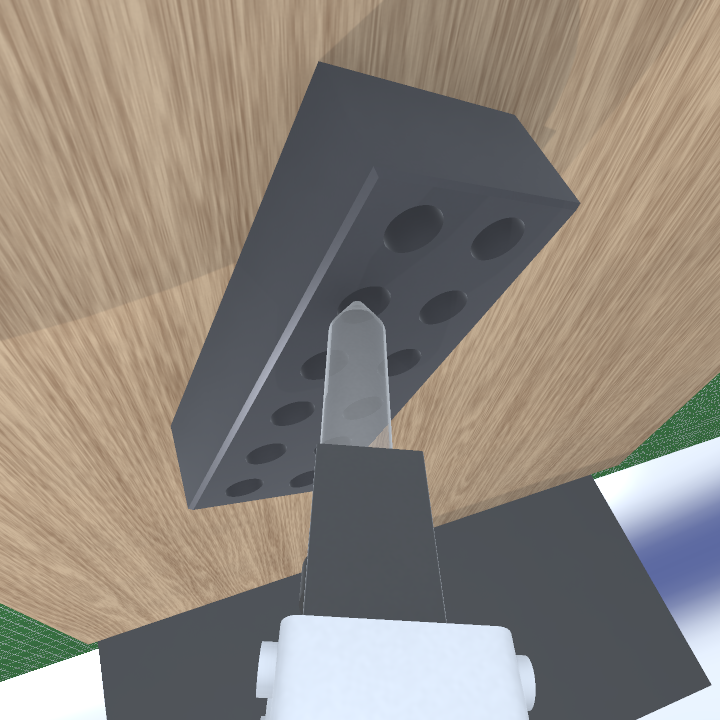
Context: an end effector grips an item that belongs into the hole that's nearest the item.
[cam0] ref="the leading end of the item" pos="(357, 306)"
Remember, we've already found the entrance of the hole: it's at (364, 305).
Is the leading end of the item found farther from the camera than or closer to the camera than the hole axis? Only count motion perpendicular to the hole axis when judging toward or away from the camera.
Closer
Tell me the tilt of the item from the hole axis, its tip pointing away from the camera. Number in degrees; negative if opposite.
27
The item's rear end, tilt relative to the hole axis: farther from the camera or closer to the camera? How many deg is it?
Closer, 27°
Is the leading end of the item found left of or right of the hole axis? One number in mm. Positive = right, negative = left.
-1.8
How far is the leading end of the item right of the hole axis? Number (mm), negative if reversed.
-1.8
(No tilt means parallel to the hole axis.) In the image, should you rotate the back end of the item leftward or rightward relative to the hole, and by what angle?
Rightward, 12°
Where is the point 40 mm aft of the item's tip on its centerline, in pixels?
(356, 407)
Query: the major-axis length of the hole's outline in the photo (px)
57 px
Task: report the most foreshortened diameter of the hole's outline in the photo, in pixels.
32 px
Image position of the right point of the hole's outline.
(390, 294)
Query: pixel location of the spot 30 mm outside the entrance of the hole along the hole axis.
(405, 400)
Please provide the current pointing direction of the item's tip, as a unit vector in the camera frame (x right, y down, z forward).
[0.00, -0.60, 0.80]
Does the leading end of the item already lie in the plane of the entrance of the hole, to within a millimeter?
Yes
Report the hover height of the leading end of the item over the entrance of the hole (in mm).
1.0 mm
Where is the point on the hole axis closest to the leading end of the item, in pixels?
(365, 308)
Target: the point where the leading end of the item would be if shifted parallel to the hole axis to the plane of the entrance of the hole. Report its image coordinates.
(355, 303)
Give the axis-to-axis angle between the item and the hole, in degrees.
29°
